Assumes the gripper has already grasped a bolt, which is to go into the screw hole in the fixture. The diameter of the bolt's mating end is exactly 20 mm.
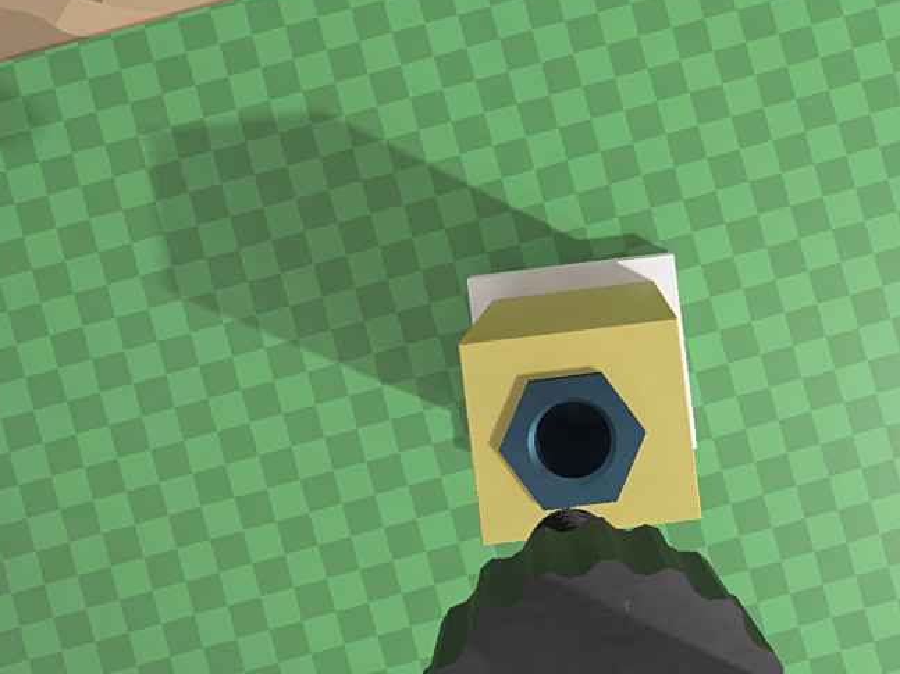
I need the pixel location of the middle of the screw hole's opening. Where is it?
(572, 442)

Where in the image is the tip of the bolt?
(569, 555)

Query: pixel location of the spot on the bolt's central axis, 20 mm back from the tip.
(577, 598)

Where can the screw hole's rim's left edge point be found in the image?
(533, 440)

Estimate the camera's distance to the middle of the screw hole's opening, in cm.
19.5 cm

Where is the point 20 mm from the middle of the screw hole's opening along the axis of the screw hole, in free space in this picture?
(570, 475)

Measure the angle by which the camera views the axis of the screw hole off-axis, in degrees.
21.9

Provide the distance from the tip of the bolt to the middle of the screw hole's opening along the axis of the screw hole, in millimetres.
40.5

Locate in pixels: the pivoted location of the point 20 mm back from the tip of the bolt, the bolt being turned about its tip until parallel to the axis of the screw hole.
(566, 617)

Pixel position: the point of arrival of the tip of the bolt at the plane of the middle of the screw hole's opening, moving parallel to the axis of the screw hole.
(573, 470)

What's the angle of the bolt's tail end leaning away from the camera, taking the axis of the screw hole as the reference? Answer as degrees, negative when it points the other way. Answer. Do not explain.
-9.6

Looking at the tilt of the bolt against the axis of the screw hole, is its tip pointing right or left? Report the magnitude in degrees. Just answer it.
5.0 degrees left

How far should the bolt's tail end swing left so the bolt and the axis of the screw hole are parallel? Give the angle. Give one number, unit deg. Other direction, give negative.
5.0

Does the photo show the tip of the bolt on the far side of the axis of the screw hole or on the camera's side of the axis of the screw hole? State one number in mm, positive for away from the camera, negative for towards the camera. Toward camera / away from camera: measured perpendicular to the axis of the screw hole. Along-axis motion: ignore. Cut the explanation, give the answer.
7.8
